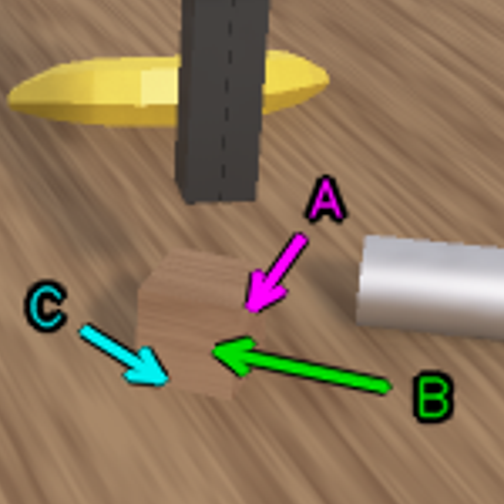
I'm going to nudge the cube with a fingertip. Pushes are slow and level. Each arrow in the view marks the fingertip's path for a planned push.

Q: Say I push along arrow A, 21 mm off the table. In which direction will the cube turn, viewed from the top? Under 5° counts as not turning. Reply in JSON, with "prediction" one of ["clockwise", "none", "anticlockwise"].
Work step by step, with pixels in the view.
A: The push goes from [300, 239] to [253, 305].
In the view, it goes mostly down.
The center of mass is at [202, 322]. Projected to the push's height, it's at [203, 303].
The push's line passes right of the center of mass.
Pushing down, right of the center of mass, turns it clockwise.
Answer: {"prediction": "clockwise"}
